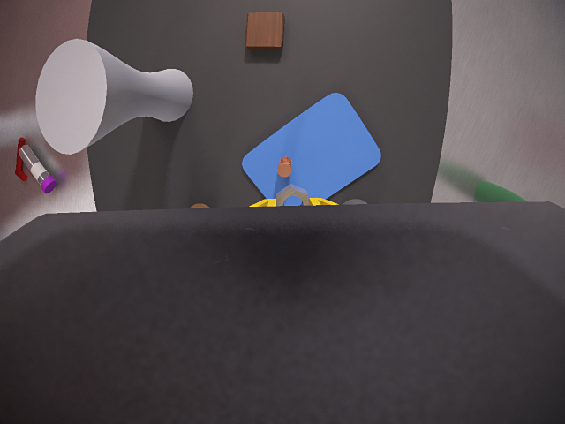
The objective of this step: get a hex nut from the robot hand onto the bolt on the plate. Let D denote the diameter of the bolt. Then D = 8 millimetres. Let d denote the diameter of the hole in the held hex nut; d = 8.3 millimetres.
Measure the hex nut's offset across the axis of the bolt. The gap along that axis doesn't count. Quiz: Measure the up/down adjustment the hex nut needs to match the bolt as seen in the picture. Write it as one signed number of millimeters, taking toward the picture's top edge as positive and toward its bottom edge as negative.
+5 mm
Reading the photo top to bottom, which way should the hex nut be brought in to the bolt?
Toward the top
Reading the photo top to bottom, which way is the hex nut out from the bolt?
Toward the bottom
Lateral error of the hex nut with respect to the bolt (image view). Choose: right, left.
Right
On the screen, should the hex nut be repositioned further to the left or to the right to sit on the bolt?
It should be repositioned further to the left.
